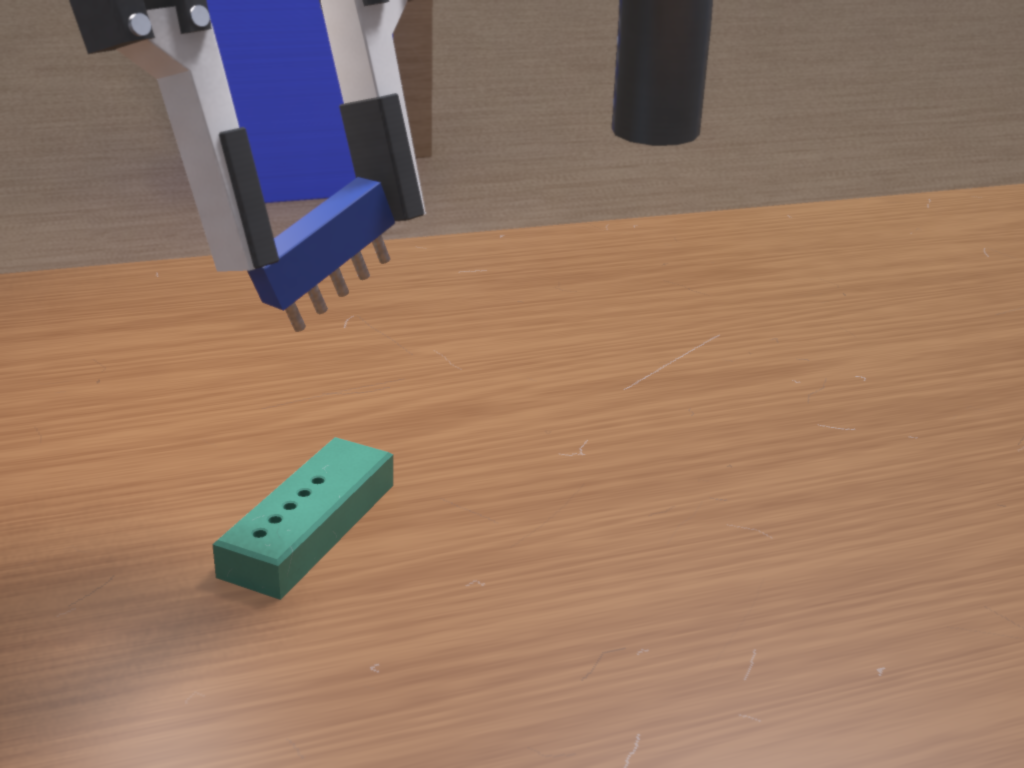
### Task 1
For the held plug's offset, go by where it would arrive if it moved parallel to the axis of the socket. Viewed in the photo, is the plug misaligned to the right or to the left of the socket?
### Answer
Right

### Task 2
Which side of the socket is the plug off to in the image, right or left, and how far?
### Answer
Right, 18 mm

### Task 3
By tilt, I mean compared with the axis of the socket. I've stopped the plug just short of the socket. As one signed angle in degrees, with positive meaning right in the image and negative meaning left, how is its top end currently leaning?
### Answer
-18°

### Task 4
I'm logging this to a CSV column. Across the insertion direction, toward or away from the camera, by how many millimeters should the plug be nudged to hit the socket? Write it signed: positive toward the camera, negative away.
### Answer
-16

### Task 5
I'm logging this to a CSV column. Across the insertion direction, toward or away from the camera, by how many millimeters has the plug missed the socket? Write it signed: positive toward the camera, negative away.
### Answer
16

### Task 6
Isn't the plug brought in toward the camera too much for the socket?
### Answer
Yes

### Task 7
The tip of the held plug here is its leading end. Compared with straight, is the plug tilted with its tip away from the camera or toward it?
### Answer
It's tilted with its tip away from the camera.

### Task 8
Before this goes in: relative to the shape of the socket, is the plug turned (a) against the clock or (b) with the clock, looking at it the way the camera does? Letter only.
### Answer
b

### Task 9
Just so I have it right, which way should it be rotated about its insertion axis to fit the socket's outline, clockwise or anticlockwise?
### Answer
Anticlockwise
